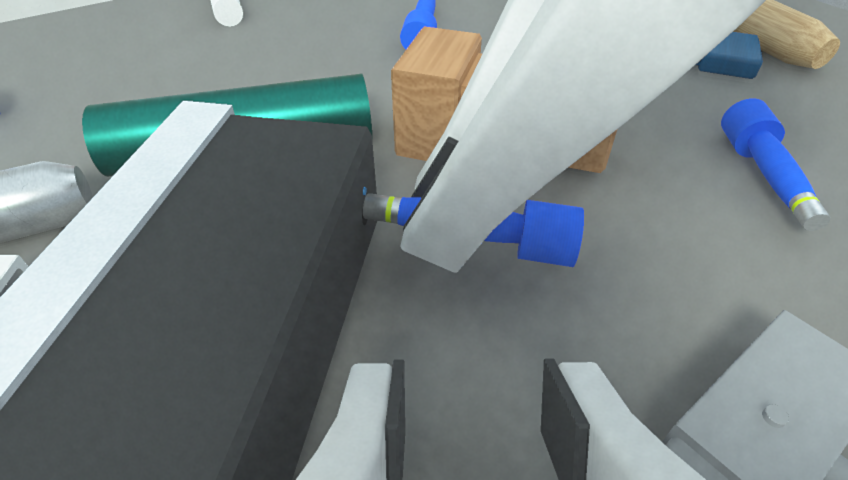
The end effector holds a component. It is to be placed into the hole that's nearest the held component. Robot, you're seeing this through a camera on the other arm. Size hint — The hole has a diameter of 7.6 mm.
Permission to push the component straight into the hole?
Not yet. Swing the component's tail end 2° up in the image, pivoting on its tip. Shift the component 1 mm down in the image and 1 mm away from the camera. Then push it straight in.
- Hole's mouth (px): (365, 210)
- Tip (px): (366, 205)
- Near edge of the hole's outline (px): (362, 210)
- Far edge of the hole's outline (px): (369, 211)
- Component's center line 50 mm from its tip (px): (565, 235)
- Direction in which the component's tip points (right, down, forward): [-0.98, -0.15, 0.13]
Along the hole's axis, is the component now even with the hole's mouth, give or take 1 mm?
Yes
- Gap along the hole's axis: 0 mm
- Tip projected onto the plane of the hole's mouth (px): (365, 205)
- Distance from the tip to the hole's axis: 2 mm
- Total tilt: 2°
